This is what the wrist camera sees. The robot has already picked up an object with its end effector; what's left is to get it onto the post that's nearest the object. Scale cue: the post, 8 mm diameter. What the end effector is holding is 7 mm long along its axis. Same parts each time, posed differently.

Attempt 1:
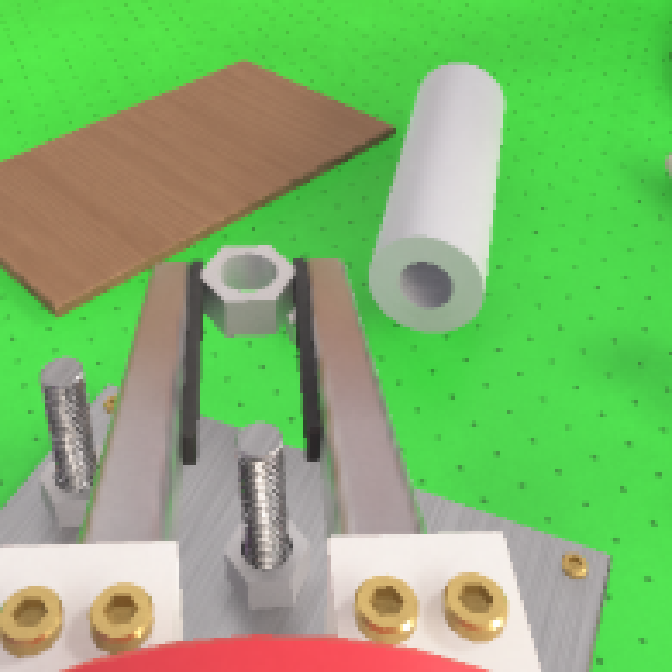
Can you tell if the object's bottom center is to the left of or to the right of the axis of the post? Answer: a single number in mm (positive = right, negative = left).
-0.2
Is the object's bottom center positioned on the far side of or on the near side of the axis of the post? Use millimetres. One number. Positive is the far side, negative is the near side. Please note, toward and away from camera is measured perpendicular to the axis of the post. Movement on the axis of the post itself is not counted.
0.1
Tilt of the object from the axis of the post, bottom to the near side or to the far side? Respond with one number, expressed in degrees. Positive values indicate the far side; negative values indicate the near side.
1
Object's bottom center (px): (248, 308)

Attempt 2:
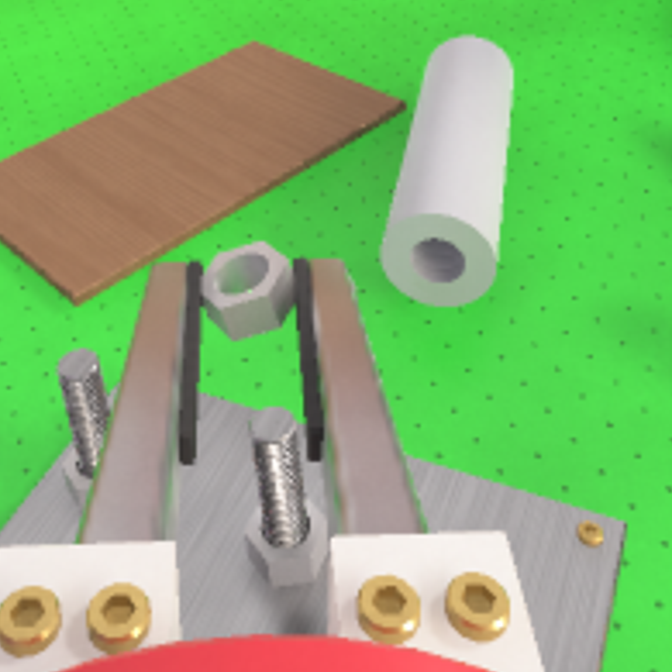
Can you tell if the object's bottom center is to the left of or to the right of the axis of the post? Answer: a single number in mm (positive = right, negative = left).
-0.3
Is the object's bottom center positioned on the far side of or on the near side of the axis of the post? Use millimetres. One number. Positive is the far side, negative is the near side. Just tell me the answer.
-2.2
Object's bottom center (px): (255, 307)

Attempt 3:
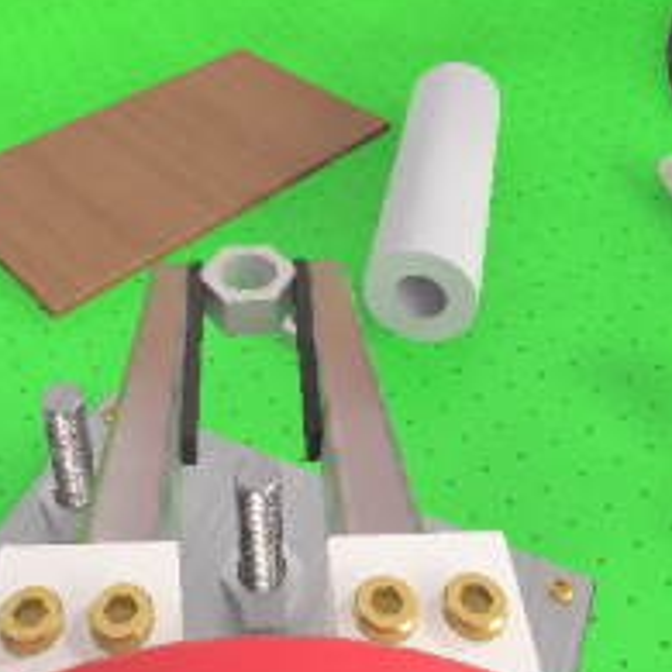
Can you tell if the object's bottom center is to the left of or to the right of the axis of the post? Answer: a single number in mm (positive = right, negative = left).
0.1
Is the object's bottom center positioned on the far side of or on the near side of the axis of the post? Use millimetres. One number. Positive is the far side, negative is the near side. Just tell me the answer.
1.4
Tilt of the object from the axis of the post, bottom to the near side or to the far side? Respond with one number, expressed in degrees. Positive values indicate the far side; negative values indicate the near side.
-2
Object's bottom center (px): (248, 308)

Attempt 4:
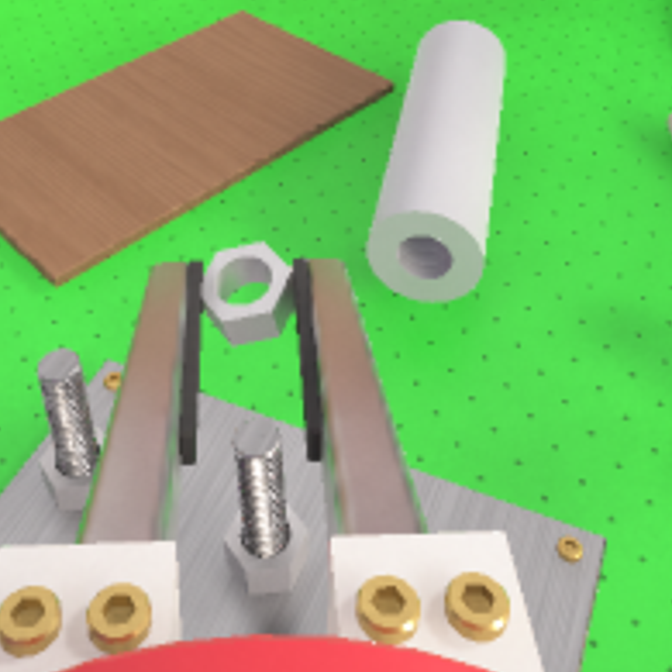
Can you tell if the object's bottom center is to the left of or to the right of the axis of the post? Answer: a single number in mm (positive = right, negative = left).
1.2
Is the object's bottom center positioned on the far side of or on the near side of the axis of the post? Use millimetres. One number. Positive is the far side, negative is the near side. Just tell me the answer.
3.2
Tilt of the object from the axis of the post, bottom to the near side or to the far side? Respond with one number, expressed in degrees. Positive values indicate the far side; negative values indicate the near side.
11
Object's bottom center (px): (253, 306)

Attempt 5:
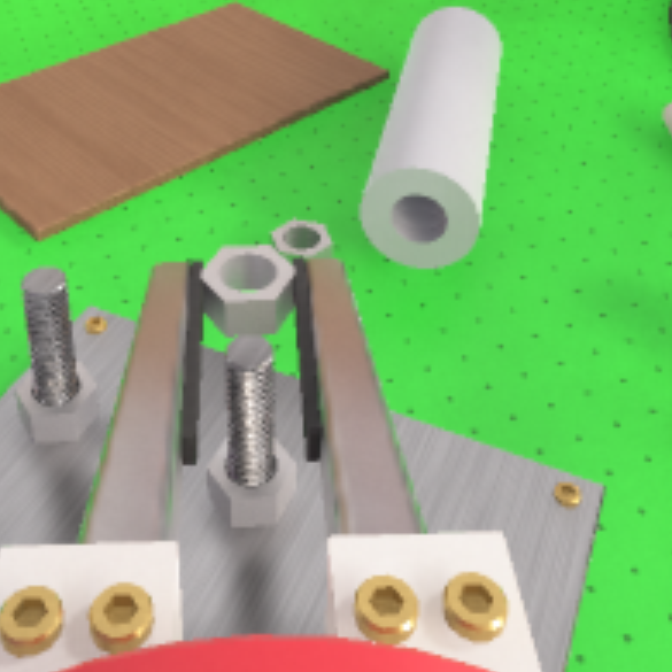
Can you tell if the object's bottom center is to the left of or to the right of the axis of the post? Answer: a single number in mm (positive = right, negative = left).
0.0
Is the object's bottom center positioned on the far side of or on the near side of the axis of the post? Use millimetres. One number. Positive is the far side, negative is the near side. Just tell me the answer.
0.0
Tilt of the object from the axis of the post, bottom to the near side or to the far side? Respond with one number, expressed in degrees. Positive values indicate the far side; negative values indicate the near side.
0
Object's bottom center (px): (248, 308)

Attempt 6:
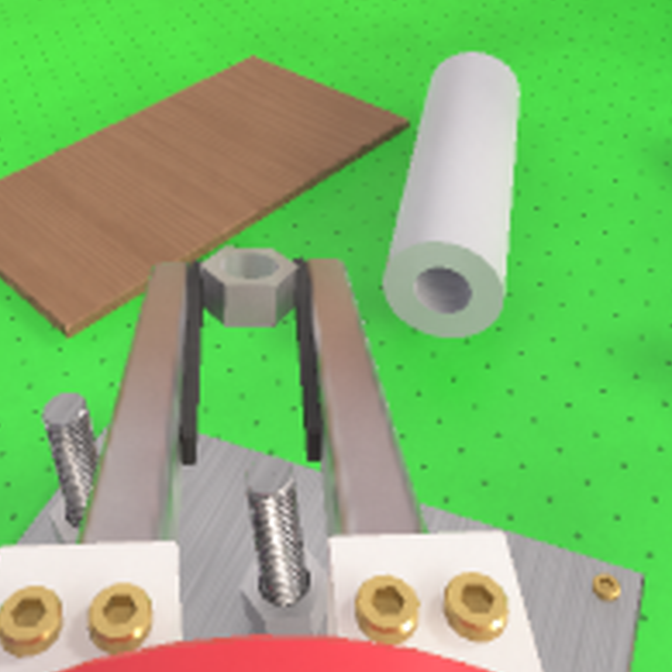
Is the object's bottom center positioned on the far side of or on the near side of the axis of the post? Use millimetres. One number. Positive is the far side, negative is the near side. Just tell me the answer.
7.0
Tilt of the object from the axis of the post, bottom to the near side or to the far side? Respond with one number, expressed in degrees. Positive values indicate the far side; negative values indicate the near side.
-12
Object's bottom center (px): (247, 307)

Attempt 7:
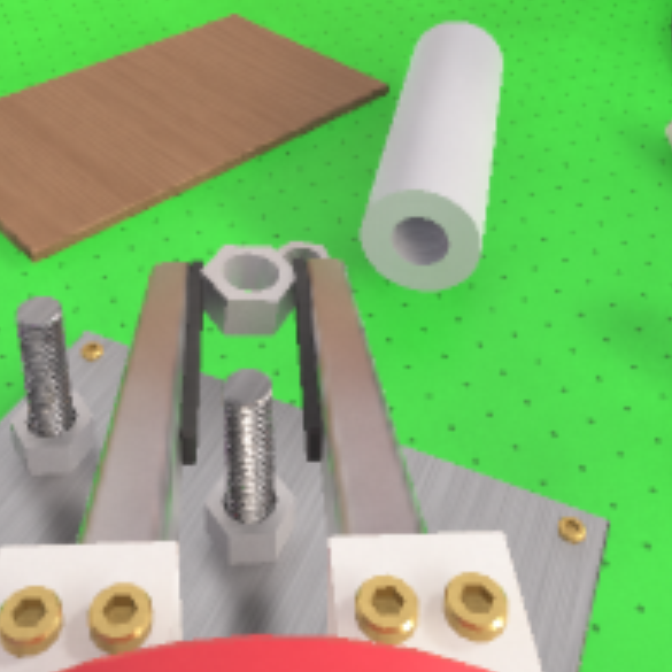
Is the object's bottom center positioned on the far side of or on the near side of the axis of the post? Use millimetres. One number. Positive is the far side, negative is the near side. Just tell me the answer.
4.4
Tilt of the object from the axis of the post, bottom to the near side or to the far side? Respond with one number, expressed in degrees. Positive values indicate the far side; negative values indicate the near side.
0
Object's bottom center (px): (246, 308)

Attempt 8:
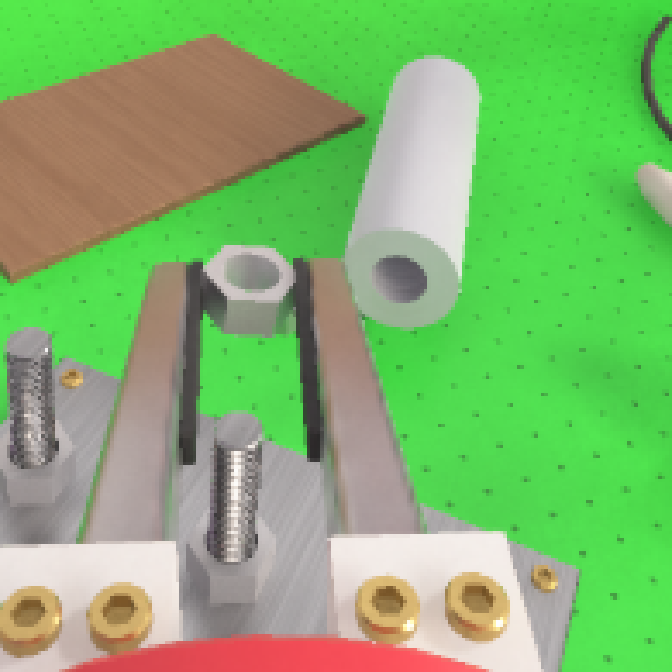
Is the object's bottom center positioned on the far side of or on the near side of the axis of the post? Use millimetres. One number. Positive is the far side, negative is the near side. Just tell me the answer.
5.9
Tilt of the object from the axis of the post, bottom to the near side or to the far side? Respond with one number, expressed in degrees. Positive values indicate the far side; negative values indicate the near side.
0
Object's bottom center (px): (245, 308)
